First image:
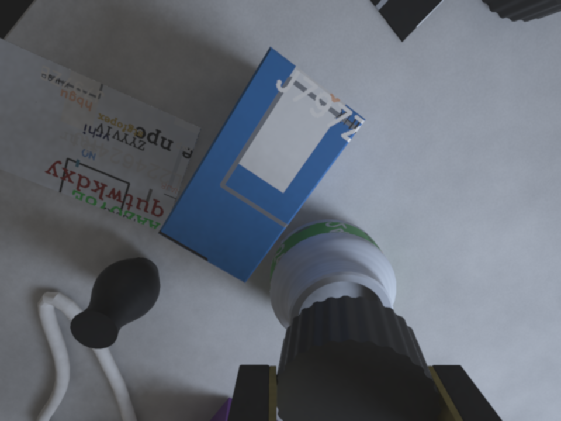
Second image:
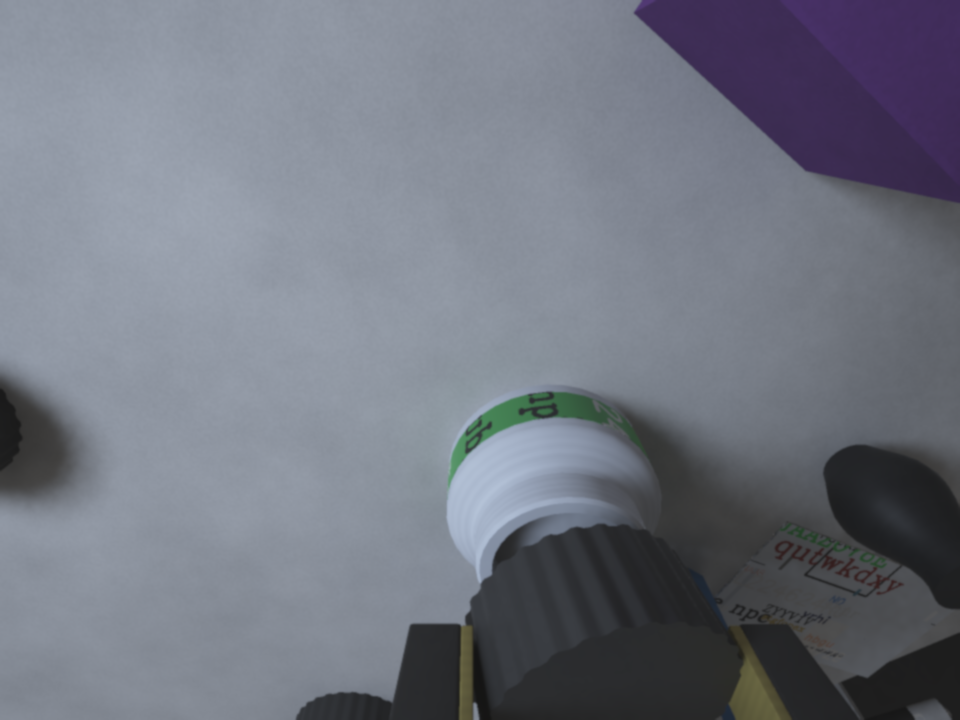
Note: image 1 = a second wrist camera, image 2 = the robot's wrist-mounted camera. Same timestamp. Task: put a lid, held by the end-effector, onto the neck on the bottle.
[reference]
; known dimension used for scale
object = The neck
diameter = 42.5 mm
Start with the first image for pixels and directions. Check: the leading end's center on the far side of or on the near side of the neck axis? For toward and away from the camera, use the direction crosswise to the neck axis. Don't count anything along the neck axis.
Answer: far side
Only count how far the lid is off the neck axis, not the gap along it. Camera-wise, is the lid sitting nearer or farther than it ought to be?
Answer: farther
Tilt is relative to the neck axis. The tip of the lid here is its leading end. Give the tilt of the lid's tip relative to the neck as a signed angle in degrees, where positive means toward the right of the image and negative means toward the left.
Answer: +9°
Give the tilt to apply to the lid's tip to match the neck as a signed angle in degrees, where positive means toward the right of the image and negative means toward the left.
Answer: -9°
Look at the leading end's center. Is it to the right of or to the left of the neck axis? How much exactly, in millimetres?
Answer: 1.2 mm left
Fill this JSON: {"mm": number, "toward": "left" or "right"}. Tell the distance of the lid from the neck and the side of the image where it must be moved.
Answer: {"mm": 1.2, "toward": "right"}
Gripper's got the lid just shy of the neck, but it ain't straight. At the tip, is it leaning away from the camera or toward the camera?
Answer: Away
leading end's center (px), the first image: (348, 353)
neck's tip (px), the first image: (341, 319)
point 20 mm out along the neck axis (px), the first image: (353, 358)
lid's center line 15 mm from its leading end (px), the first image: (352, 389)
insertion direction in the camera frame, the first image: [-0.02, -0.32, 0.95]
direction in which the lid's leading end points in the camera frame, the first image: [0.14, -0.30, 0.94]
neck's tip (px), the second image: (564, 567)
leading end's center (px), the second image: (576, 607)
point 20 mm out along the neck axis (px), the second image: (580, 647)
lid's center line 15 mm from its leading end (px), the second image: (603, 678)
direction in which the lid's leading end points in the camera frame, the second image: [-0.18, -0.46, 0.87]
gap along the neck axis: 13.7 mm
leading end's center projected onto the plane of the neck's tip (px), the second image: (565, 556)
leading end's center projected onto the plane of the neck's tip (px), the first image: (340, 327)
